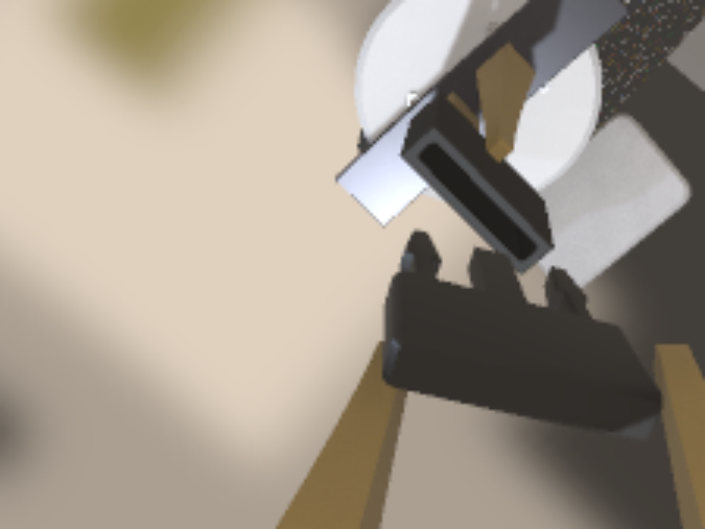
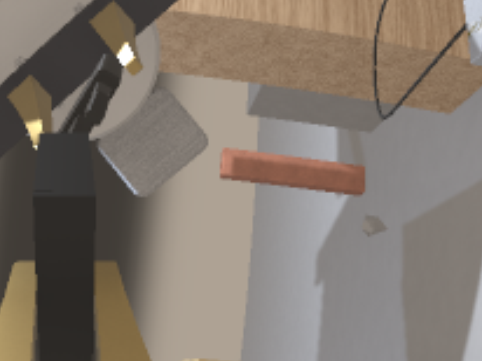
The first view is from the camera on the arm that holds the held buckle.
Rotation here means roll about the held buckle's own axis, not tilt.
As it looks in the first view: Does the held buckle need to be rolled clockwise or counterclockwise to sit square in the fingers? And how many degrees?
18 deg counterclockwise
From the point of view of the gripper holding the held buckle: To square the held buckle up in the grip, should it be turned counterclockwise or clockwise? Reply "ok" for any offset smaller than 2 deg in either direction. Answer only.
counterclockwise
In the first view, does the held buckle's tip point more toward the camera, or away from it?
away
